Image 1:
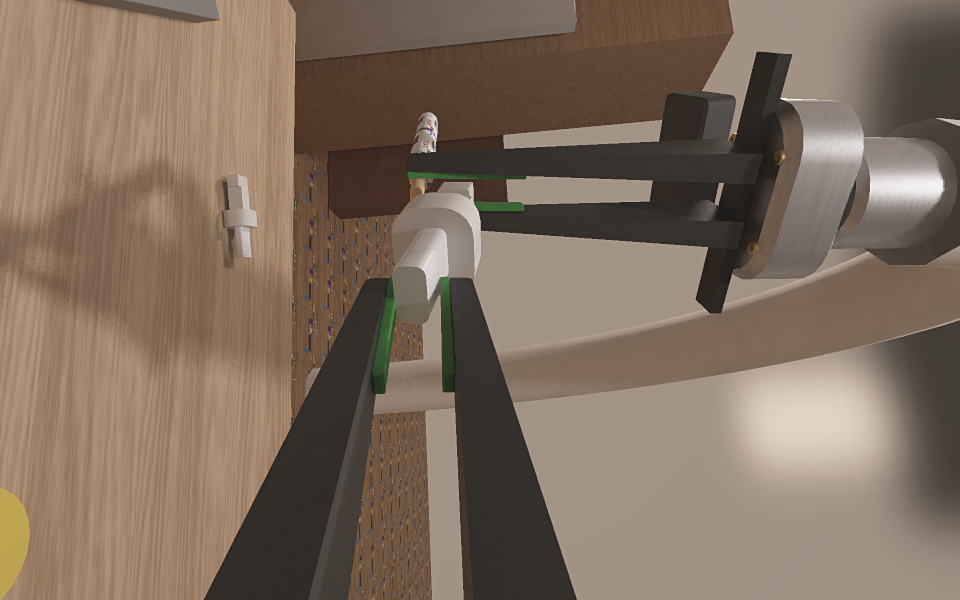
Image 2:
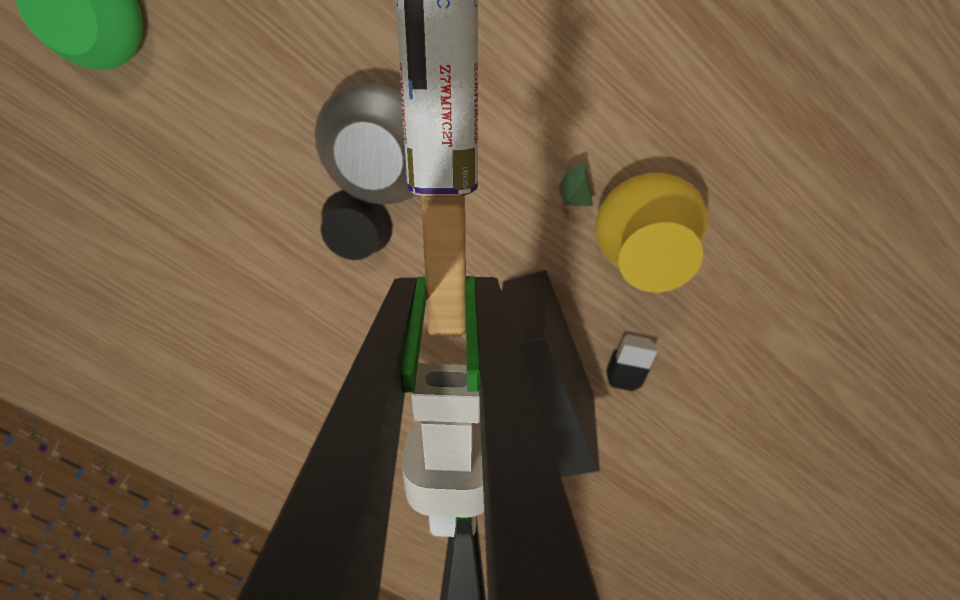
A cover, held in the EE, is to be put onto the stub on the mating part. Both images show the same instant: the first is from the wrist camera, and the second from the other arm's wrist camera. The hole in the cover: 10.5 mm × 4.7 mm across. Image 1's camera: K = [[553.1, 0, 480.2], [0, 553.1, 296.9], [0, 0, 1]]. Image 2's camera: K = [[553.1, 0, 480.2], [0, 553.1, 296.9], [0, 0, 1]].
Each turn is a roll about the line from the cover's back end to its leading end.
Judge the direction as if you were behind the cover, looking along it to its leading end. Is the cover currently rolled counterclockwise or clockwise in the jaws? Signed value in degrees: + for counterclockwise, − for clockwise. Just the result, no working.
3
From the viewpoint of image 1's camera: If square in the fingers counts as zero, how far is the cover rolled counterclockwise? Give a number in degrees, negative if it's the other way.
3
